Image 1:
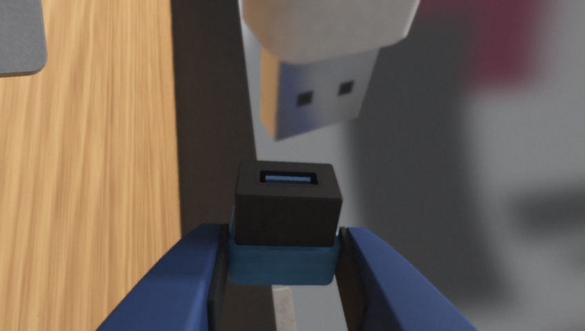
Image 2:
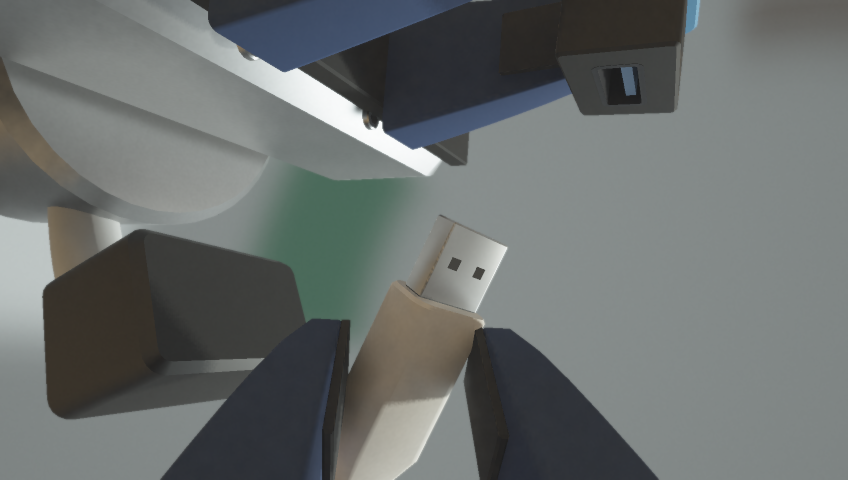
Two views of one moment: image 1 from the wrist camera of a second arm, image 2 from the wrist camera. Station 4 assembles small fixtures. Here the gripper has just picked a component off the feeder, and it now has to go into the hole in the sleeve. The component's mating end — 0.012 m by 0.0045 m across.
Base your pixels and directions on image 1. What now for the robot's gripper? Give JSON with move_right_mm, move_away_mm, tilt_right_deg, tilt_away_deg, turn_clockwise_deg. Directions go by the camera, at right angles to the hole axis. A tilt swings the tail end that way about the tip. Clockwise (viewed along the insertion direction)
{"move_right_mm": -2.3, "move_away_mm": 18.6, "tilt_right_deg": -1, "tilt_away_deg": 20, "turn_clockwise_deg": 25}
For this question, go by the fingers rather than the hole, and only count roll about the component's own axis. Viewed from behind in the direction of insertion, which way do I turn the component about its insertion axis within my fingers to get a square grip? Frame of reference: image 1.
Anticlockwise
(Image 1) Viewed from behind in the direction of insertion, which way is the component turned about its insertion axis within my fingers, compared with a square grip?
Clockwise
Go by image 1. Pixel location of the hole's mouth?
x=288, y=177
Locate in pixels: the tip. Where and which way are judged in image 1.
x=309, y=118
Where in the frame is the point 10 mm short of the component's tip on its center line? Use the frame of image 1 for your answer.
x=321, y=47
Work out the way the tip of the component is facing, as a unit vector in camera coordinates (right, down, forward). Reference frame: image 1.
[-0.09, 0.63, 0.77]
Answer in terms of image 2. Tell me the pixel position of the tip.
x=474, y=230
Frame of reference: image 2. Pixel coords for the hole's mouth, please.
x=621, y=87
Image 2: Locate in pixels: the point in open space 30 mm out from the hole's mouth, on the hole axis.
x=596, y=305
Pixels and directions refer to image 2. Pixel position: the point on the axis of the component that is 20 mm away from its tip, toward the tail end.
x=418, y=345
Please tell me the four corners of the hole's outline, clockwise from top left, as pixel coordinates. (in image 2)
x=597, y=69, x=637, y=65, x=641, y=103, x=607, y=104
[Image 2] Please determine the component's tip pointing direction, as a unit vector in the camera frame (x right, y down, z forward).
[0.43, -0.90, -0.08]
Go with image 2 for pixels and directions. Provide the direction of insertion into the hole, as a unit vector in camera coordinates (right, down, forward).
[0.13, -0.99, 0.07]
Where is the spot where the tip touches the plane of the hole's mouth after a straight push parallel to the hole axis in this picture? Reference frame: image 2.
x=492, y=95
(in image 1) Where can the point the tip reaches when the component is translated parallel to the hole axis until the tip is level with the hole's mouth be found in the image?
x=294, y=241
